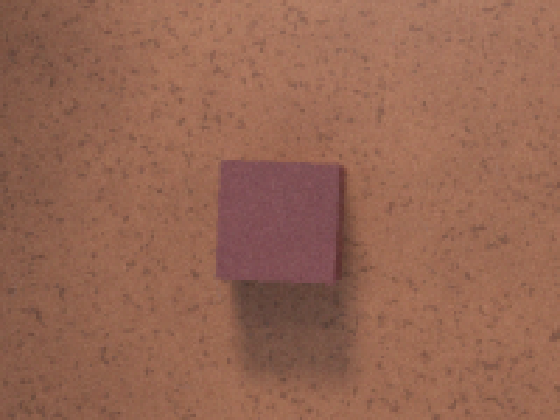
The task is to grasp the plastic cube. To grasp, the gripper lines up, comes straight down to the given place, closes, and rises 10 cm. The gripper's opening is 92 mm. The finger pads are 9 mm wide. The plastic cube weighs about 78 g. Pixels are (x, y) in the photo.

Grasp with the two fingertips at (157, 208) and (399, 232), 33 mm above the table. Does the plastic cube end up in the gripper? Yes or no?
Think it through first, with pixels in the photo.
Way in: clear.
The fingers overlap it by 11 mm from their tips.
Width at the pads: 44 mm
Once gripped, the pads press on it head-on.
Weight: about 78 g
Center of mass: (283, 221), 0 mm horizontally from the middle of where it's gripped
The pads can hold that.
Answer: Yes
